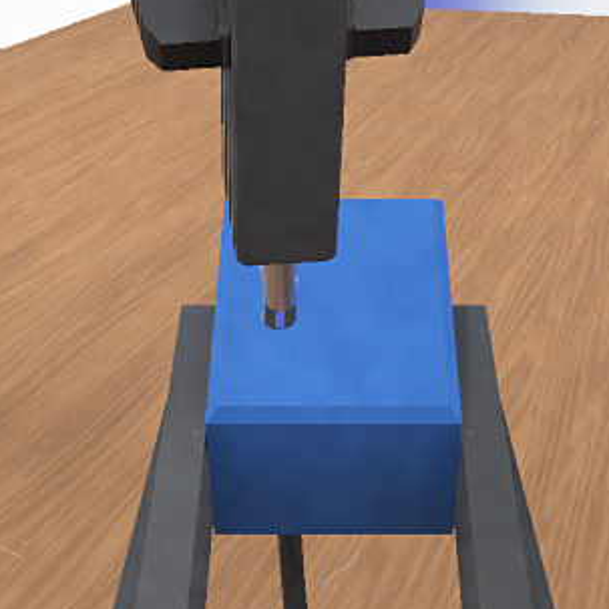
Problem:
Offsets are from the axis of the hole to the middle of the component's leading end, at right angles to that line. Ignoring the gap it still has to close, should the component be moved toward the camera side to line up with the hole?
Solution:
No
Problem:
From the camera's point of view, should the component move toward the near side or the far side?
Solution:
Toward the far side.
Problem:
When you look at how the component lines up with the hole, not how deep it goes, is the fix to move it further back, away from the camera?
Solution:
Yes
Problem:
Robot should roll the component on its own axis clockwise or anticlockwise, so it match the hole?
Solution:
clockwise
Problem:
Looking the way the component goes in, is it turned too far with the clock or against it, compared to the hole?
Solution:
Against it
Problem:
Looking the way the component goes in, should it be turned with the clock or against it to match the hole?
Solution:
With it
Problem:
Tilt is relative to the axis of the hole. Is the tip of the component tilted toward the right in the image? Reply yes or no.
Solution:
no
